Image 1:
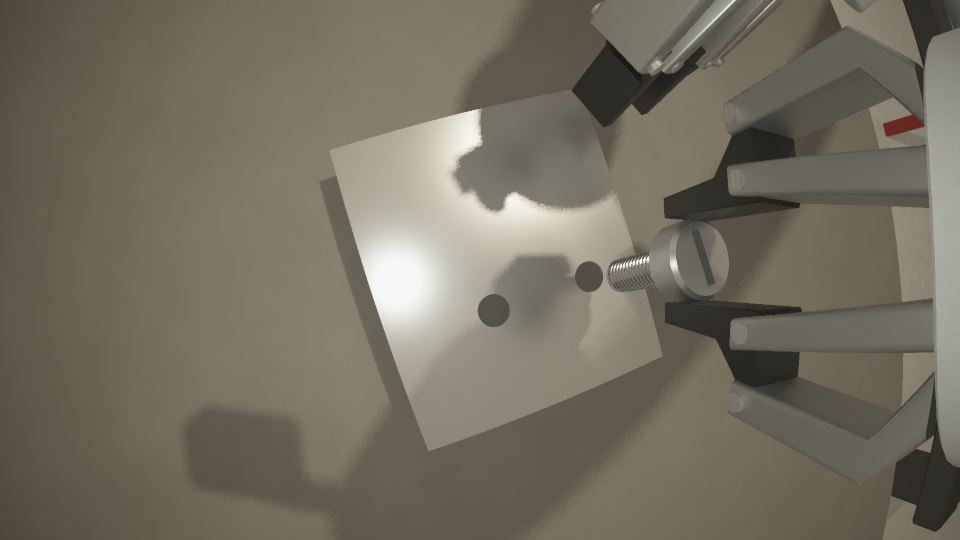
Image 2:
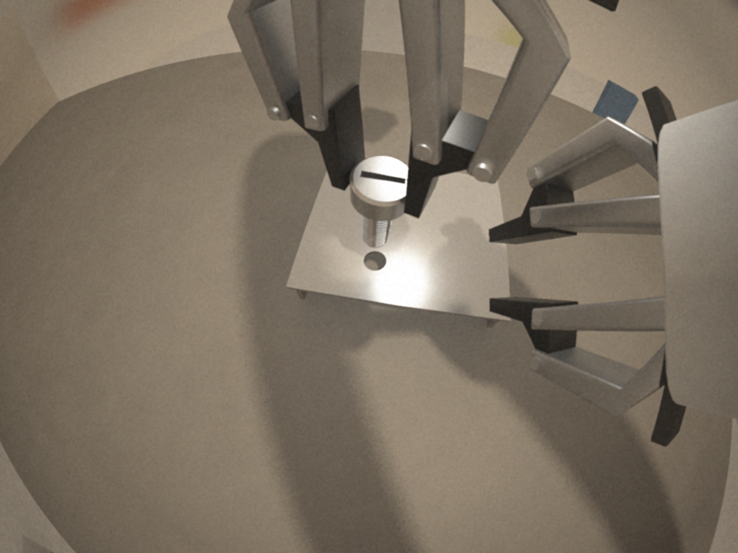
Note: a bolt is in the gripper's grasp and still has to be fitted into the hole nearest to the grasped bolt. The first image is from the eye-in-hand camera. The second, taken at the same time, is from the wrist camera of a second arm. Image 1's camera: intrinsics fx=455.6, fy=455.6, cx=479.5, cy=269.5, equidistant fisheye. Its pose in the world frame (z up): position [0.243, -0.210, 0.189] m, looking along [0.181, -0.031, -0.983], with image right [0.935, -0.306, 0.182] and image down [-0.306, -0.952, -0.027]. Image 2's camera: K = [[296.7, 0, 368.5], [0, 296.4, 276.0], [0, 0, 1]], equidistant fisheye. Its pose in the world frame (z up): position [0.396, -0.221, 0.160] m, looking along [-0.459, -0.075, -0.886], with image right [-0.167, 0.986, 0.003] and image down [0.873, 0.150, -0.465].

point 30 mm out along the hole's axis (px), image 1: (625, 275)
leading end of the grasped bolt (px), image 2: (374, 237)
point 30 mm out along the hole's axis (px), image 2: (376, 226)
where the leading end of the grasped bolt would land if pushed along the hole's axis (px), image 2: (374, 262)
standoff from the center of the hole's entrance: 23.5 mm
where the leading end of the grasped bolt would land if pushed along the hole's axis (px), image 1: (592, 276)
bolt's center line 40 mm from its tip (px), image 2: (382, 183)
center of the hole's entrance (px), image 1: (589, 276)
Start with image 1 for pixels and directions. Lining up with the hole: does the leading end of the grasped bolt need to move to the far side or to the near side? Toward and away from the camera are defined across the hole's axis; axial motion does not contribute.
near side
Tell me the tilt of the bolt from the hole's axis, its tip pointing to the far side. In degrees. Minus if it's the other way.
-5.0
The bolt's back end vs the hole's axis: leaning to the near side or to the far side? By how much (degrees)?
far side, 5.0°
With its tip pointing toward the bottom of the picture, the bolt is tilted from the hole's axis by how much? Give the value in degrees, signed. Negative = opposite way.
5.3
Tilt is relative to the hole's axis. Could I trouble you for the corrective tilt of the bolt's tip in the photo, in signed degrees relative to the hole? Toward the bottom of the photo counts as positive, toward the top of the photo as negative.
-5.3°
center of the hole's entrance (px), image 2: (375, 260)
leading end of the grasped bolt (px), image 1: (619, 275)
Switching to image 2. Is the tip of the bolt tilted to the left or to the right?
The tip is tilted to the left.
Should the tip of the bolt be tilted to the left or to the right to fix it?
The tip should be tilted to the right.
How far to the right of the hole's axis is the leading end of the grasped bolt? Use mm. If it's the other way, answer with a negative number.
-0.5
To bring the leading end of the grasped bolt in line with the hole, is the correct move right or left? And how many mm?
right, 0.5 mm
